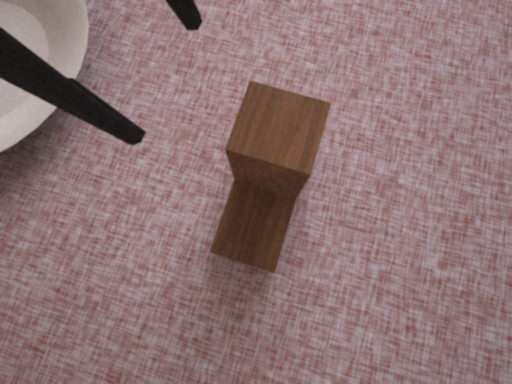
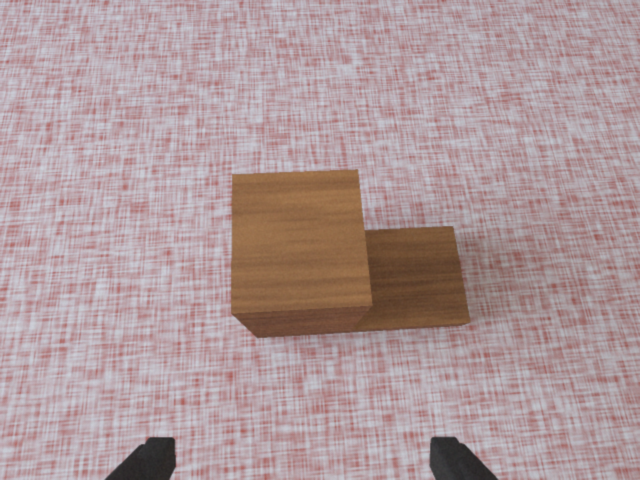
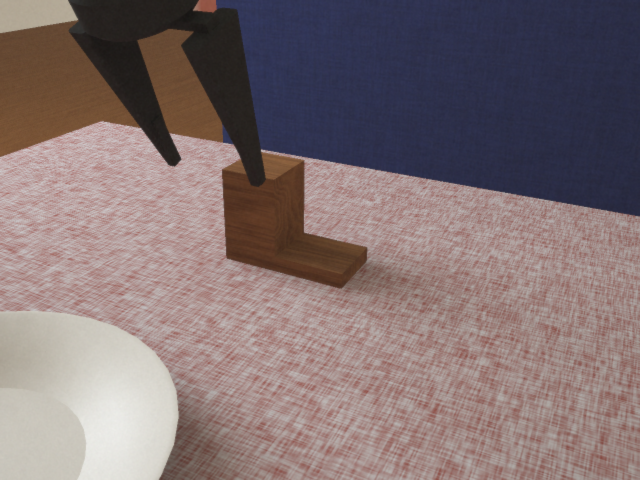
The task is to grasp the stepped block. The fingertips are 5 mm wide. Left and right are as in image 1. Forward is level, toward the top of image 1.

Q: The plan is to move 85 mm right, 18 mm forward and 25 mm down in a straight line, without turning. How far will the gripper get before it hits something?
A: About 49 mm
